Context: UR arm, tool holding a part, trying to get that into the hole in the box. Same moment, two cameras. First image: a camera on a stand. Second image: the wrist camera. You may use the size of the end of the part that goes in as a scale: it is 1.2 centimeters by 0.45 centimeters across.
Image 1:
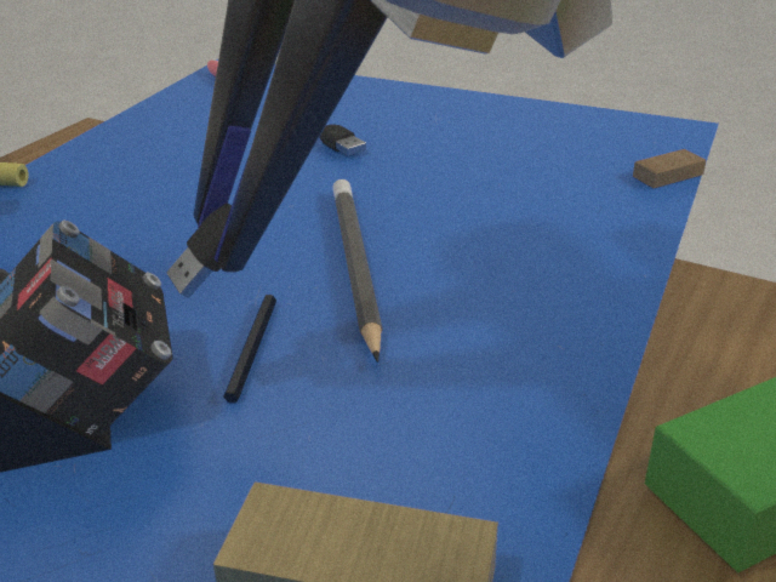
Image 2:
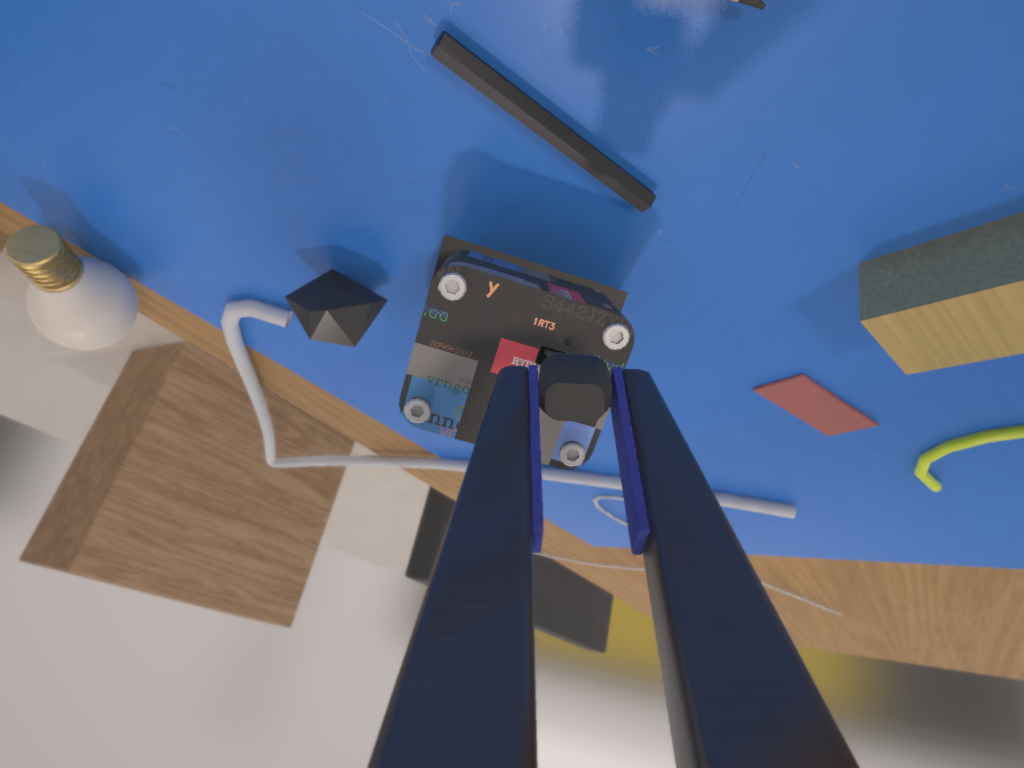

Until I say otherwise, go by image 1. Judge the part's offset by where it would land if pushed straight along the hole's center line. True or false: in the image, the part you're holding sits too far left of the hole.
False
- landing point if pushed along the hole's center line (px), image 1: (142, 323)
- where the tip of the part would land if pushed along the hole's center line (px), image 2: (565, 343)
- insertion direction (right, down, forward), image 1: [-0.69, 0.69, 0.20]
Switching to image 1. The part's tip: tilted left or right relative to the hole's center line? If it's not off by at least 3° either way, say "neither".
neither
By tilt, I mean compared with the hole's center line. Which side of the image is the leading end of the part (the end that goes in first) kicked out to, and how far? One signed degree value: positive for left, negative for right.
-2°
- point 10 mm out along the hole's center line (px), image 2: (564, 372)
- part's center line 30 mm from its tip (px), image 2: (574, 402)
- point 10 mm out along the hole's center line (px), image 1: (150, 295)
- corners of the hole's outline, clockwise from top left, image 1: (123, 302), (135, 310), (137, 331), (124, 323)
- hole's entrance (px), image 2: (561, 360)
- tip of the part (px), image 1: (177, 285)
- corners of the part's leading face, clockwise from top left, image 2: (547, 351), (599, 354), (598, 373), (546, 370)
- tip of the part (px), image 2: (573, 362)
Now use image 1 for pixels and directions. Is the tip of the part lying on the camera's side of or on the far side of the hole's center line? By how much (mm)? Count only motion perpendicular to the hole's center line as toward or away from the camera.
far side, 2.2 mm
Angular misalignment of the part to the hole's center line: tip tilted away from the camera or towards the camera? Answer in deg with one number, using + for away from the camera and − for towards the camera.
-5
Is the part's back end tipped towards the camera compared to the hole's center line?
no
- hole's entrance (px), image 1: (130, 316)
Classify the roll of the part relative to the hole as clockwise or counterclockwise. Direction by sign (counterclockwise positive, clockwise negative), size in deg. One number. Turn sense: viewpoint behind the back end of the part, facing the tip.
16
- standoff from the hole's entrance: 17.7 mm
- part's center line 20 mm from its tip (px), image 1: (217, 238)
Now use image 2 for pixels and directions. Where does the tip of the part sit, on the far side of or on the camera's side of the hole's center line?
camera's side
